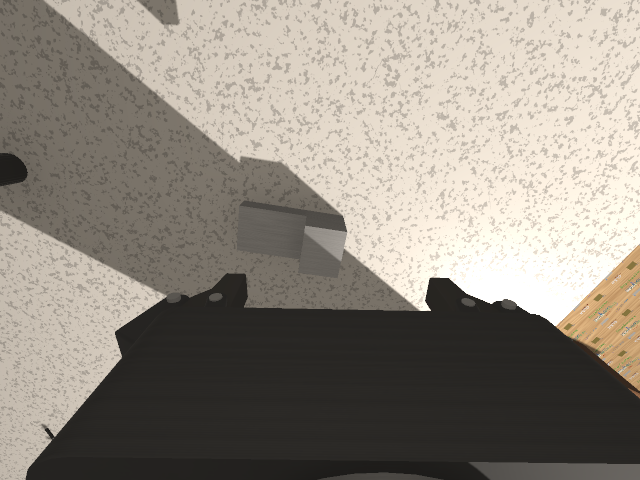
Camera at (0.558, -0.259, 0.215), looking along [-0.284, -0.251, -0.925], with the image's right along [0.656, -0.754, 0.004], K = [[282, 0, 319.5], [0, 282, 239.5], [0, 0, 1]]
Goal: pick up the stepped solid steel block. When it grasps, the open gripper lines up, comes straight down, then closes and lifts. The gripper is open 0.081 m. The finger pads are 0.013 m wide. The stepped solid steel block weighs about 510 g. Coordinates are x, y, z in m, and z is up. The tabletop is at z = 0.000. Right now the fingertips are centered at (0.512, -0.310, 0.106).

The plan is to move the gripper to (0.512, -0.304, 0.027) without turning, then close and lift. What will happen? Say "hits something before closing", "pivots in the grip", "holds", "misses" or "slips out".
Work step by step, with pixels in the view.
Open fingertips: (266, 222) and (381, 225)
Their height above the table: 0.027 m
Way in: clear.
The fingers overlap it by 0.010 m from their tips.
Width at the pads: 0.029 m
Once gripped, the pads press on it head-on.
Weight: about 510 g
Center of mass: (300, 237), 0.022 m horizontally from the middle of where it's gripped
The pads can hold that.
Answer: holds
